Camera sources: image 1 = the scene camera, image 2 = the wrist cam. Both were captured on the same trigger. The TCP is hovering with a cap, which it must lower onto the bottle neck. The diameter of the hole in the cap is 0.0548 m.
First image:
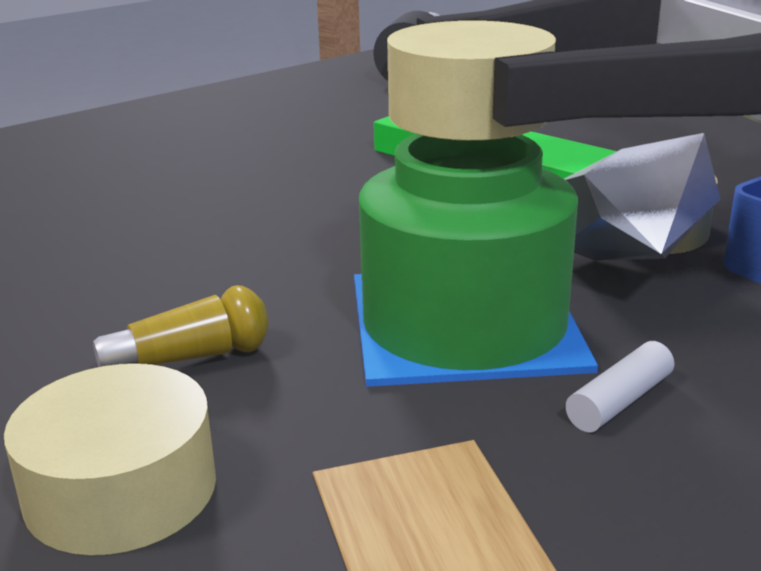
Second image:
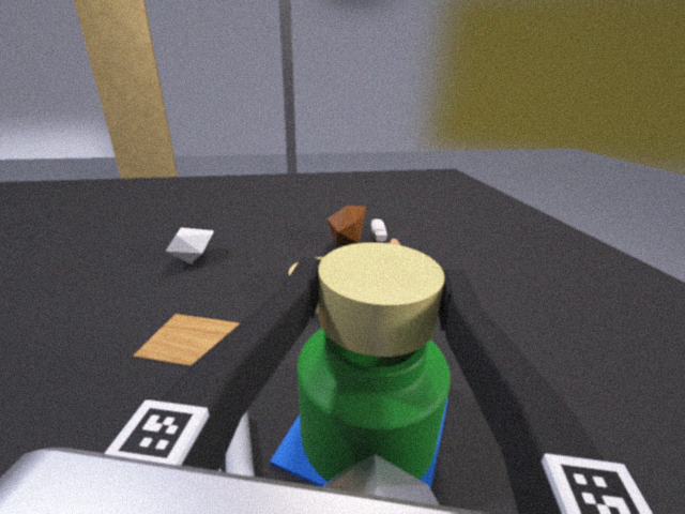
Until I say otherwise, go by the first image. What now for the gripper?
It's lined up and straight, so slide it straight on.
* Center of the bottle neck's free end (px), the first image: [468, 148]
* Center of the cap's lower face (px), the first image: [469, 114]
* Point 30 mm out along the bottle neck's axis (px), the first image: [470, 66]
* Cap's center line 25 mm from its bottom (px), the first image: [470, 44]
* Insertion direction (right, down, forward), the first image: [0.02, 0.89, 0.45]
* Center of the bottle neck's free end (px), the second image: [375, 336]
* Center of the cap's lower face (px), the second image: [376, 316]
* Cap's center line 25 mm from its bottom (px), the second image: [380, 273]
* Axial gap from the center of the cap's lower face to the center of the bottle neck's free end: 12.7 mm
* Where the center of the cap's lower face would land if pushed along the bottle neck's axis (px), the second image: [375, 336]
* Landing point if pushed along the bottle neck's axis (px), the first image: [468, 148]
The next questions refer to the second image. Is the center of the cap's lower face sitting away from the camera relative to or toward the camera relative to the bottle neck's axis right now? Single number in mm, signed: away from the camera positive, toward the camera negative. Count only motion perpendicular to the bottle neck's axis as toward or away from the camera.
0.0
